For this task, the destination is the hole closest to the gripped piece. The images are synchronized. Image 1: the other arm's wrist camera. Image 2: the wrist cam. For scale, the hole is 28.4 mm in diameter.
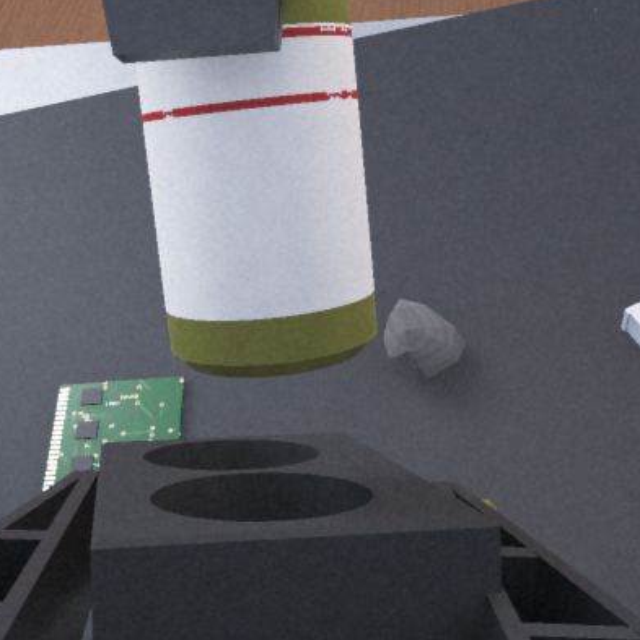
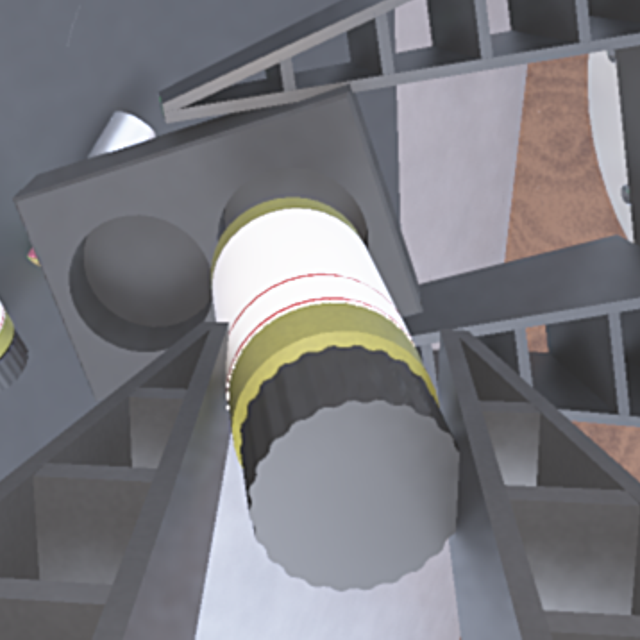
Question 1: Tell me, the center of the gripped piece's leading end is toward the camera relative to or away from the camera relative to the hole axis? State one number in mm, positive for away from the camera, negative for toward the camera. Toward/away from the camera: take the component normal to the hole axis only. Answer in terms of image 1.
-0.4

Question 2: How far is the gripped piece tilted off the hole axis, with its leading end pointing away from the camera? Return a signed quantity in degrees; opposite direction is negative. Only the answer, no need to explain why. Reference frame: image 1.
+10.3

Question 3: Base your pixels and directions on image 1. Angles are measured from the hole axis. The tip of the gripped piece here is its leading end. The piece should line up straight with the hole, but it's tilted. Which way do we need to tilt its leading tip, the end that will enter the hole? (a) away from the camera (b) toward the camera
b

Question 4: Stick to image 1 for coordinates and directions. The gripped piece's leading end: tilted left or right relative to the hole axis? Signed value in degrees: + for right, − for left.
+4.5

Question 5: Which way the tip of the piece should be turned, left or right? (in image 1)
It should be turned to the left.

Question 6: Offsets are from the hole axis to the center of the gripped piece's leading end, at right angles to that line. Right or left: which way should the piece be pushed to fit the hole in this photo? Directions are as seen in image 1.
It should be pushed to the left.

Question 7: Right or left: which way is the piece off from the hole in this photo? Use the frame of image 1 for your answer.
It's off to the right.
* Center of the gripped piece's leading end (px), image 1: (275, 353)
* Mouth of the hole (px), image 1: (261, 494)
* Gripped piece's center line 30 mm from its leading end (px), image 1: (250, 117)
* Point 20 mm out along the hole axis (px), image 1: (257, 338)
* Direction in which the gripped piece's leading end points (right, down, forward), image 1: [0.11, 0.98, 0.15]
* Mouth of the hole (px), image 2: (292, 240)
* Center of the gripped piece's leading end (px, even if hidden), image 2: (287, 265)
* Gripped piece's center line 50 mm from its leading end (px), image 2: (341, 439)
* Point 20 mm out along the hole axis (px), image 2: (286, 282)
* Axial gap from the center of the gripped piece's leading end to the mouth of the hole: 18.0 mm
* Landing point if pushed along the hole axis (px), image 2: (292, 228)
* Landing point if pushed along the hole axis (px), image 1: (278, 494)
